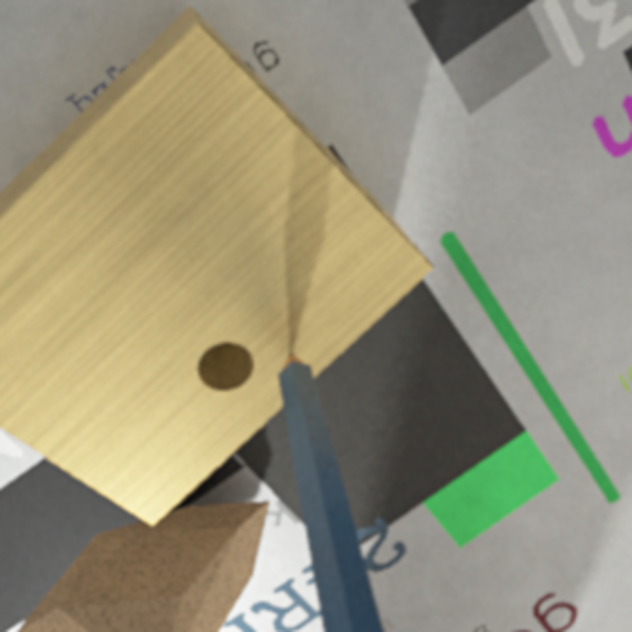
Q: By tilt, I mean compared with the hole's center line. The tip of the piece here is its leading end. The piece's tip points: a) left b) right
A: b
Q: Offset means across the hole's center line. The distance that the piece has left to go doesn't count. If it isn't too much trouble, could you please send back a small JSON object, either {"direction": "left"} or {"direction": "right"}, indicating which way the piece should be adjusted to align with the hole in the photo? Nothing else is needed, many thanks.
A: {"direction": "left"}
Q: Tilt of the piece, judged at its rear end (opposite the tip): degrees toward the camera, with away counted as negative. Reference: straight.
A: 6°
